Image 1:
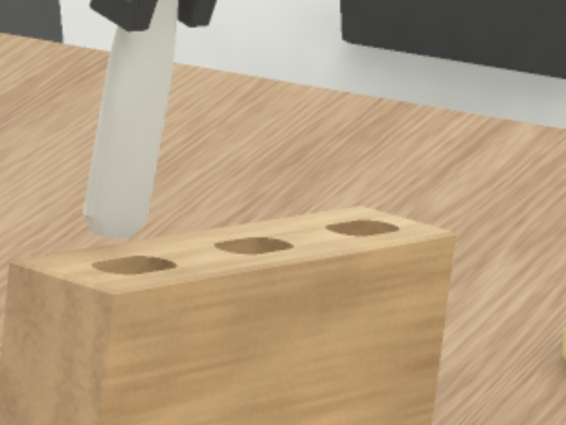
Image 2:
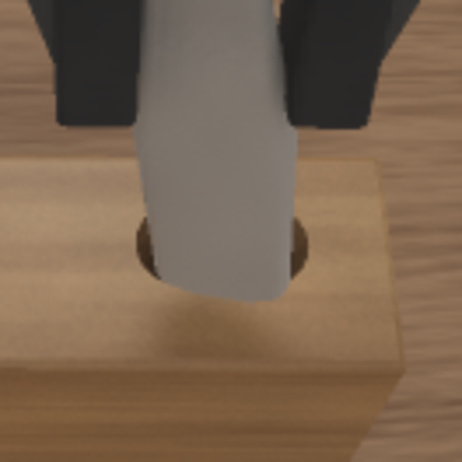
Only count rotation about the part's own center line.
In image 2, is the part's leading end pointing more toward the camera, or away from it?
away
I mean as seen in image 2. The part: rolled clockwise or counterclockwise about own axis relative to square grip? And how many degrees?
clockwise, 12°
